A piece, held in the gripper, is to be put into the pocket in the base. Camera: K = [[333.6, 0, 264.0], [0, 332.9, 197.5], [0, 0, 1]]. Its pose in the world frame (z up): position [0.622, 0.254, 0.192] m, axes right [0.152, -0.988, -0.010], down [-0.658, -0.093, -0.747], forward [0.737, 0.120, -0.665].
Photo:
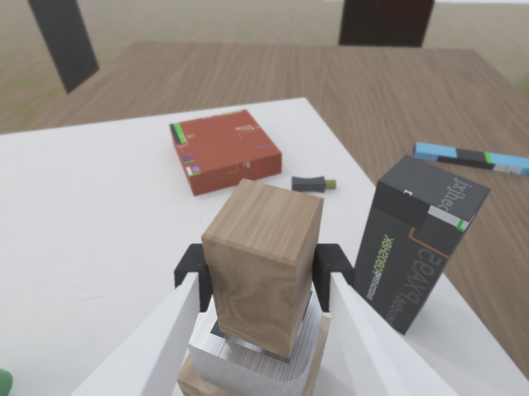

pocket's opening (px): (263, 311)
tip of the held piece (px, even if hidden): (267, 313)
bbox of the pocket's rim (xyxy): [209, 268, 312, 364]
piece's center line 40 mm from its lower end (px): (266, 238)
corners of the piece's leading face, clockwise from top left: (250, 278), (307, 297), (287, 356), (223, 331)
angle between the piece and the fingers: 61.0 deg
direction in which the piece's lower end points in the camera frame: [0.01, 0.75, 0.66]
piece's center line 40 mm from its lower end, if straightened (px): (266, 238)
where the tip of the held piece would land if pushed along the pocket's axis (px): (267, 317)
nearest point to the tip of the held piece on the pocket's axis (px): (263, 307)
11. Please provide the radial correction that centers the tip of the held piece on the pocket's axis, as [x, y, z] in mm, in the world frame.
[2.3, 1.5, 0.0]
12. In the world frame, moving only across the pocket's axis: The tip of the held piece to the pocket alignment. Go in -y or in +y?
+y
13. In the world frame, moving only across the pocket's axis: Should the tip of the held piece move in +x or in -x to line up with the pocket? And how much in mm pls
+x, 2 mm
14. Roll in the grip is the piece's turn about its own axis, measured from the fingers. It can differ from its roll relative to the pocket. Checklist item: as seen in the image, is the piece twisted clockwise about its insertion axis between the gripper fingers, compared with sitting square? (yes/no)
Yes
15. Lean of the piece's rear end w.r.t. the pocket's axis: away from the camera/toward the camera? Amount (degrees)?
0.0 deg
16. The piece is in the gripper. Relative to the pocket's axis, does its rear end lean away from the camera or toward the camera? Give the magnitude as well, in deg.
0.0 deg
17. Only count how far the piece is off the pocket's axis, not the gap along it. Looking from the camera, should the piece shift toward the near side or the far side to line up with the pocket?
Far side
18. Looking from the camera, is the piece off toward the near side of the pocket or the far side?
Near side
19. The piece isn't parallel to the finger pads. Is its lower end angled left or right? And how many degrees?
right, 0.6 deg
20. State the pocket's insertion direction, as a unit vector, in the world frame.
[0.00, 0.00, -1.00]
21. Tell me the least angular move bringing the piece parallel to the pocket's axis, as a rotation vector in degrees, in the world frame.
[0, 0, 0]
